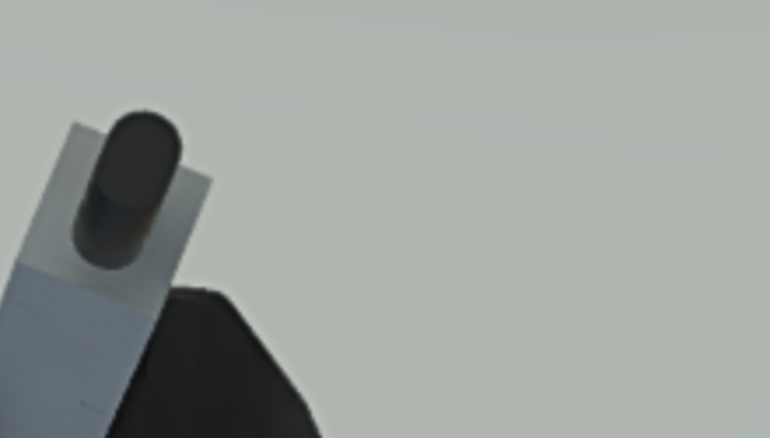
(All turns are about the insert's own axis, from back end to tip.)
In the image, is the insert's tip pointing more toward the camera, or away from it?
toward
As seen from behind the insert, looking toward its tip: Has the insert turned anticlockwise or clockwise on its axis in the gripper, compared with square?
anticlockwise
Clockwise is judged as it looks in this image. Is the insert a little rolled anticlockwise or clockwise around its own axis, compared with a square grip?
clockwise
